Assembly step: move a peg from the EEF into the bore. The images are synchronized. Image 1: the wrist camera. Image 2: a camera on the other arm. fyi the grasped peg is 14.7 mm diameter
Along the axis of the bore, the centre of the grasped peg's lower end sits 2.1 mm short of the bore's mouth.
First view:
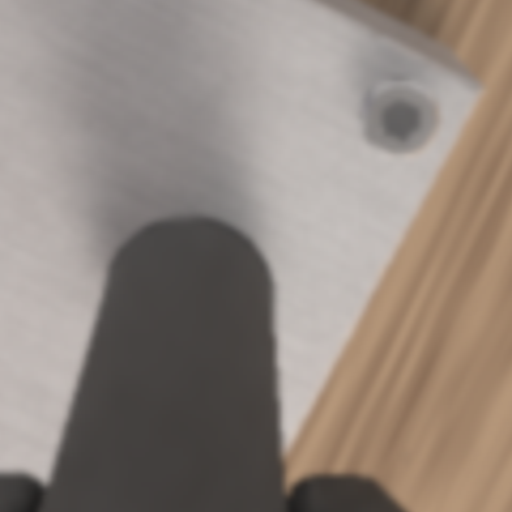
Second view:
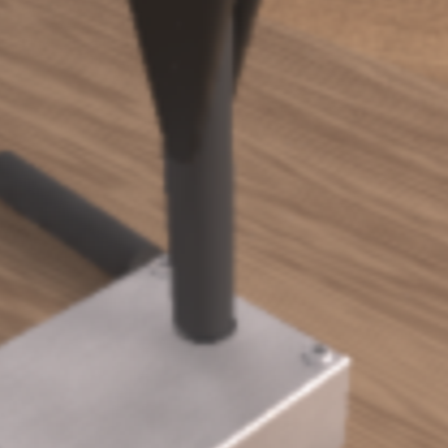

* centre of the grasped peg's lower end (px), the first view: [188, 303]
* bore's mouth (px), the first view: [189, 298]
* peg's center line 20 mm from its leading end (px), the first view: [181, 374]
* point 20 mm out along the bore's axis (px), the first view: [182, 368]
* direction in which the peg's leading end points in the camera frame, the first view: [-0.02, -0.21, 0.98]
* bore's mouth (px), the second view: [204, 324]
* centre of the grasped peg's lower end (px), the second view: [204, 317]
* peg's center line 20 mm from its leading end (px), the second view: [201, 243]
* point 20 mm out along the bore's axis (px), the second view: [202, 251]
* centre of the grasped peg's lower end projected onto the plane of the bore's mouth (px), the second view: [204, 324]
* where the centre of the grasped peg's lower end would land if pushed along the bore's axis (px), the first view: [189, 297]
